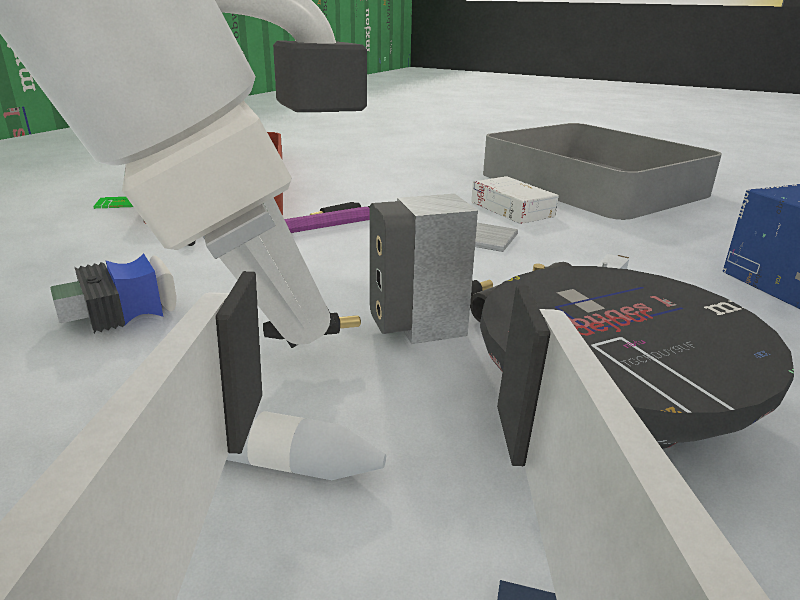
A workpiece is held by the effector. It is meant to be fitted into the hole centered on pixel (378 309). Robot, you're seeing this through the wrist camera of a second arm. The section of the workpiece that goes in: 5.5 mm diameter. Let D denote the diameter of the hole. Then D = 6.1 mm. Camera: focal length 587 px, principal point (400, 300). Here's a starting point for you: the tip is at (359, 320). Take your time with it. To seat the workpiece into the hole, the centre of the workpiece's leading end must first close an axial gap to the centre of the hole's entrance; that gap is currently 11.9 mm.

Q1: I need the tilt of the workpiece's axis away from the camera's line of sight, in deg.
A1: 73 deg
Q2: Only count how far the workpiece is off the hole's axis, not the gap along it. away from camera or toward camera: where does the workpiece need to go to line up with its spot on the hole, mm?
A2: away from camera, 7.9 mm
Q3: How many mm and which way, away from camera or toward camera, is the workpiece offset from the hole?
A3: 7.9 mm toward the camera.
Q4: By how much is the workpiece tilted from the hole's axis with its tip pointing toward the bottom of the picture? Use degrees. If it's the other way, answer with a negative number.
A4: 2
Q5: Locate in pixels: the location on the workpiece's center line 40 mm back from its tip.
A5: (274, 329)
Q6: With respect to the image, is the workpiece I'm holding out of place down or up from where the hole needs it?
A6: down
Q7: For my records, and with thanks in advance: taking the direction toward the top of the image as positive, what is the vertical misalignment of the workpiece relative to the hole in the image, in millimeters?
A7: -4.1 mm
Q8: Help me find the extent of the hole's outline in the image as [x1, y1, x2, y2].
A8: [377, 303, 380, 315]
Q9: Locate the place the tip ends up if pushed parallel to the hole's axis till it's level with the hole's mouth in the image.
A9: (383, 317)
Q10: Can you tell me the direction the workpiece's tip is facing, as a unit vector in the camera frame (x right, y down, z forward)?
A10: [0.93, -0.08, 0.36]
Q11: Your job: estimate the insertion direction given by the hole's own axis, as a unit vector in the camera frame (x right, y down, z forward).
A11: [0.95, -0.12, 0.28]
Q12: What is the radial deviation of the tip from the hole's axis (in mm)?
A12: 8.9 mm
